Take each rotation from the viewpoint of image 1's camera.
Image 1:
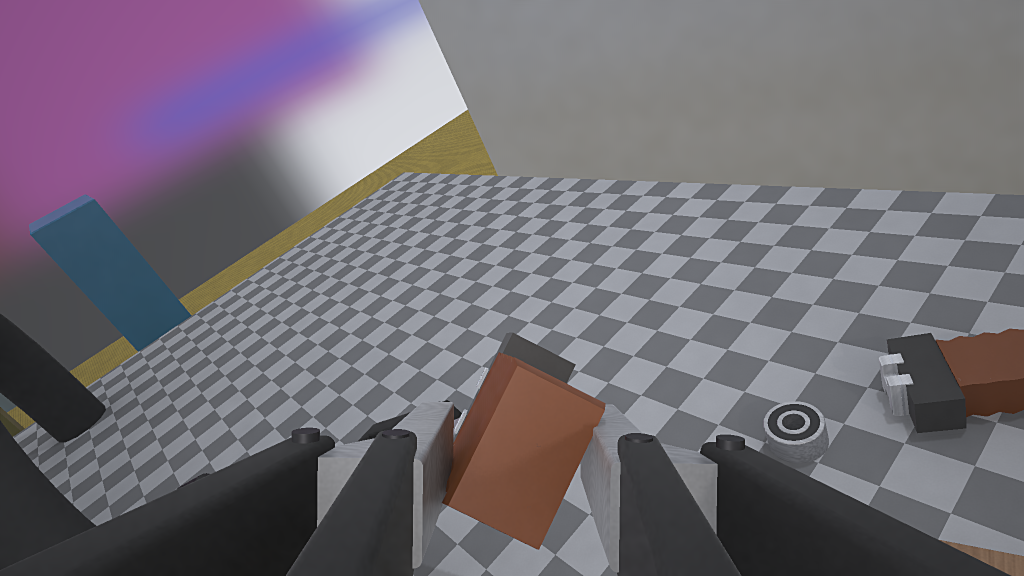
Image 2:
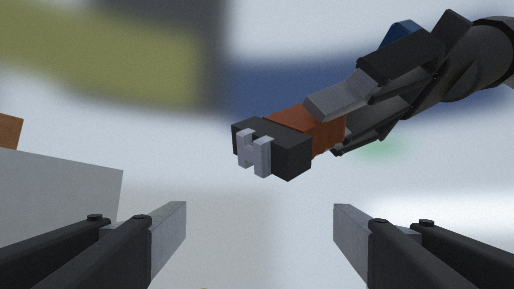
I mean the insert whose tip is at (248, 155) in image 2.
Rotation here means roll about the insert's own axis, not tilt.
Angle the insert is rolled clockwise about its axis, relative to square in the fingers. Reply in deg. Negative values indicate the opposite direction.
25.9
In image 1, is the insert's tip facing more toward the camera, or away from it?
away
